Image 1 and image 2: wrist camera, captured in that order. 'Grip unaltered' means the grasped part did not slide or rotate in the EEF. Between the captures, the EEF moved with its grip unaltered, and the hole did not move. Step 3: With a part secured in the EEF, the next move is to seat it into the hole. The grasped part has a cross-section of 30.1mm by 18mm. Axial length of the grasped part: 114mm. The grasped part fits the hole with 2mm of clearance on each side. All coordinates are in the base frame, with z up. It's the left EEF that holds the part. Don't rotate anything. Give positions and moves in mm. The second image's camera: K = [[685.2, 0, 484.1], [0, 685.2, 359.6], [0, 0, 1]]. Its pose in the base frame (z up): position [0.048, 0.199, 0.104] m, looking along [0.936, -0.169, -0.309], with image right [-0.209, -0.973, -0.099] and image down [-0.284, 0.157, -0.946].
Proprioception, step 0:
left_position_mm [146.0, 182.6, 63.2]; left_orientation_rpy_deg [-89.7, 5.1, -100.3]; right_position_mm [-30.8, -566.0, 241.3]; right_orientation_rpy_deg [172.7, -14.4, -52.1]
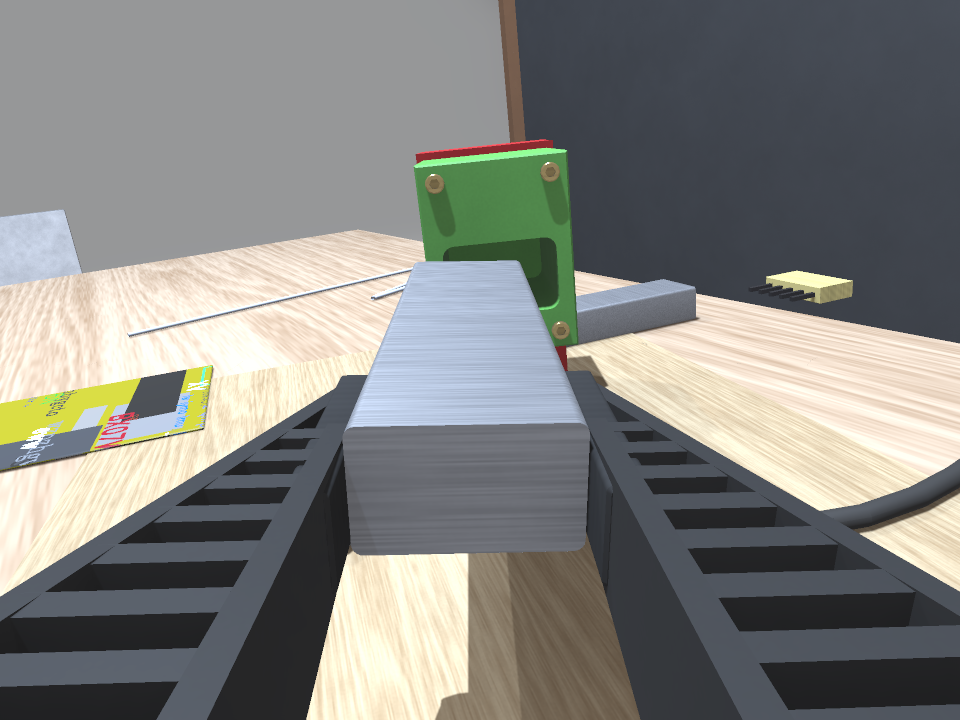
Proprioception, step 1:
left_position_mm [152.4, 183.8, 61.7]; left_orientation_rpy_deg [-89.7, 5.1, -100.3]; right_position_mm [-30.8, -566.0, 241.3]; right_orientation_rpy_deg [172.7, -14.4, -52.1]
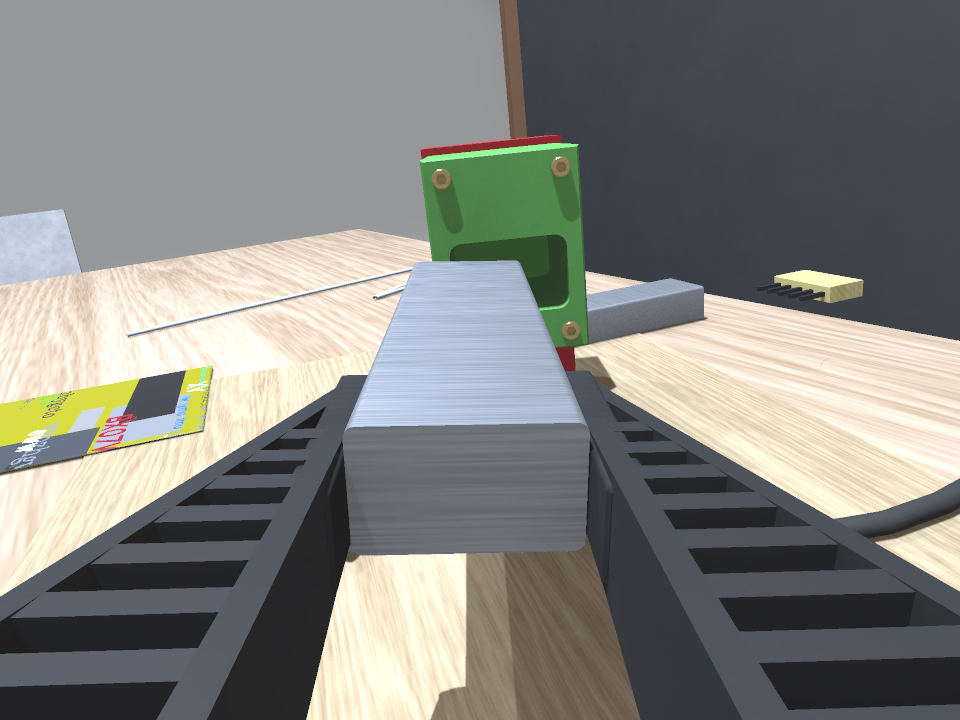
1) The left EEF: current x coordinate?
152.4
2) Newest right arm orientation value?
[172.7, -14.4, -52.1]
